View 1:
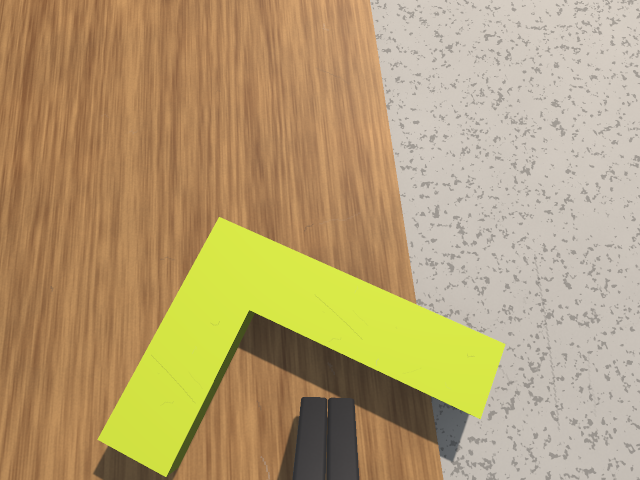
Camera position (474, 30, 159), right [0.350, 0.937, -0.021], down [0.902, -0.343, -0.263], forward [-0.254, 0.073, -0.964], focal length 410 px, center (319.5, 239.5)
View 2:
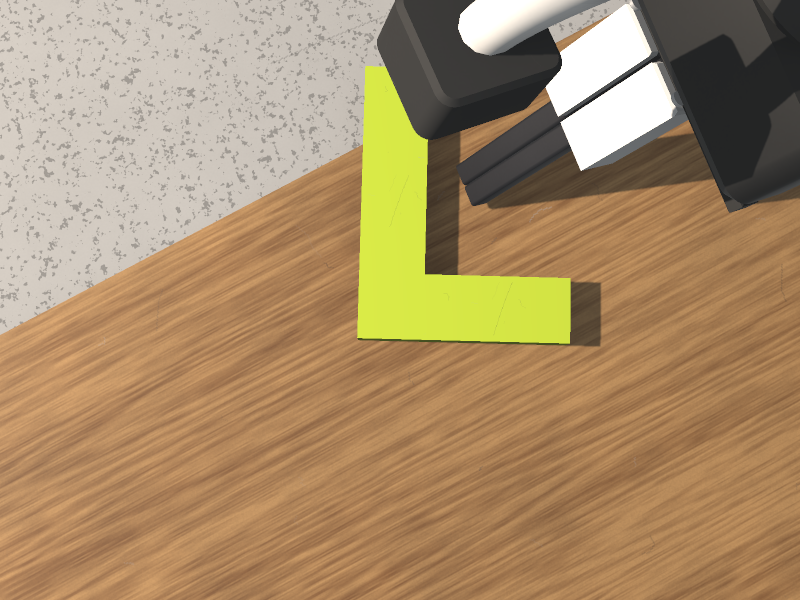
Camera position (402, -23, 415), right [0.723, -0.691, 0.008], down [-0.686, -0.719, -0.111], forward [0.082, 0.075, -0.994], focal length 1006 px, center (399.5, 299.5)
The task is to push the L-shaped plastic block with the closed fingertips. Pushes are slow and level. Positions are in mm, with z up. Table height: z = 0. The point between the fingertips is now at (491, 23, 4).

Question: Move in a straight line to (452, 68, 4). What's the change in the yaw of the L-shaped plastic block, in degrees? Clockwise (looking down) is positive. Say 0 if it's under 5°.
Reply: -35

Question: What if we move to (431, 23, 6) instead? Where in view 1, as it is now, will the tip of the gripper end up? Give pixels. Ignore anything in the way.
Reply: (272, 250)

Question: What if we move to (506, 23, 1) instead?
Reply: (342, 447)

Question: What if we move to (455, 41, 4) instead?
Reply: (338, 294)

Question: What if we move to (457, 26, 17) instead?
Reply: (302, 309)

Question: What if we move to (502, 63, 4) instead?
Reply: (445, 397)

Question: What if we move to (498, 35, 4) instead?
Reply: (367, 414)
